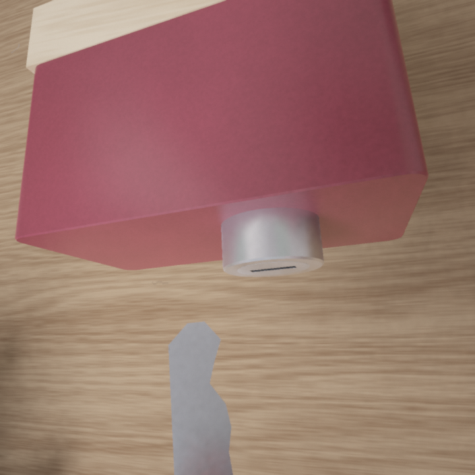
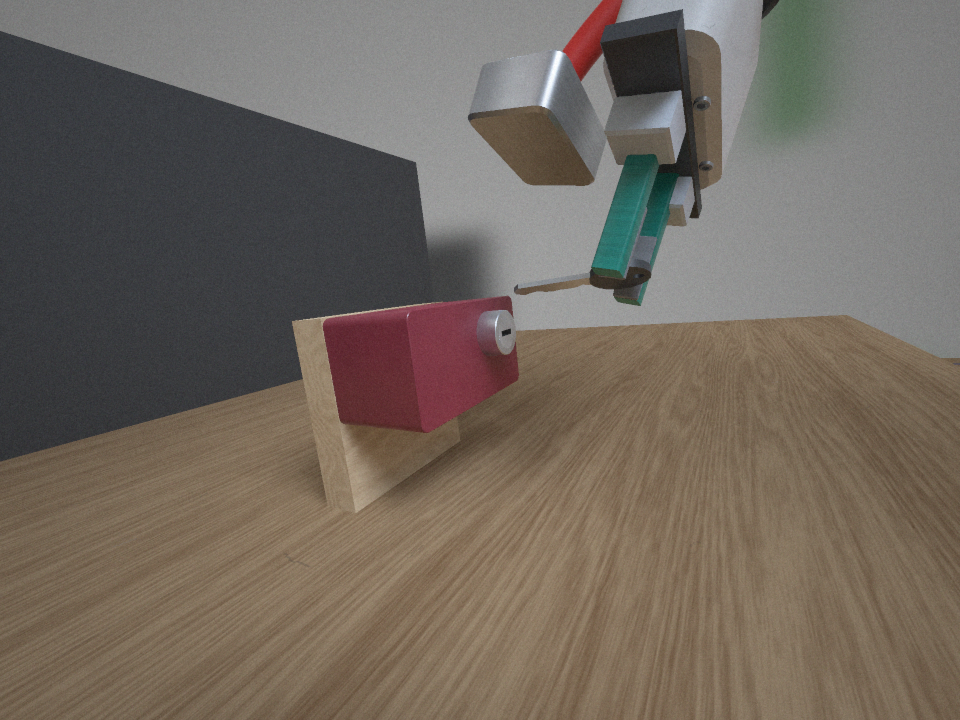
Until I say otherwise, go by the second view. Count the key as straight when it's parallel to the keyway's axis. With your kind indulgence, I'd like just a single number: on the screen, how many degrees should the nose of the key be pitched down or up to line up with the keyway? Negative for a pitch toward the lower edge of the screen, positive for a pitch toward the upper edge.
+3°
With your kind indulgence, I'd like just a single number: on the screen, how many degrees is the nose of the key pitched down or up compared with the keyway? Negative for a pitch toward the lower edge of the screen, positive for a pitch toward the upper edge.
-3°
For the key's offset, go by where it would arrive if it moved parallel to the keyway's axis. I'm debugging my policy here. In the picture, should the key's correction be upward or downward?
Downward
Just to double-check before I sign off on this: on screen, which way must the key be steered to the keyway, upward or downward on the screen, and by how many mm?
Downward, 17.6 mm
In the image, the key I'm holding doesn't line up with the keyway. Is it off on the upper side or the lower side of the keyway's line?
upper
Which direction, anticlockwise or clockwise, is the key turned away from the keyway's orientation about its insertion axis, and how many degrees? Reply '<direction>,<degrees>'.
clockwise,22
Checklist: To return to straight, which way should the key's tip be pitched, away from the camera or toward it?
The tip should be pitched 4° away from the camera.
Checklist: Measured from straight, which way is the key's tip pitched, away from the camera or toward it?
The tip is pitched 4° toward the camera.
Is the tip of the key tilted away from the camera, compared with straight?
No
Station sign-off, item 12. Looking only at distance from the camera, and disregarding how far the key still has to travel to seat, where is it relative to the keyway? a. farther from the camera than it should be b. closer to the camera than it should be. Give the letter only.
b
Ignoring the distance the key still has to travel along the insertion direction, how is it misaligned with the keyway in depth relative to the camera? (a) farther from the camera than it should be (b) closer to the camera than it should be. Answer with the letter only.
b
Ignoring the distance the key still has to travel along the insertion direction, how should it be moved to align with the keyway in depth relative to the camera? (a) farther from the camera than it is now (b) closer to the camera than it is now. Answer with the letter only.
a
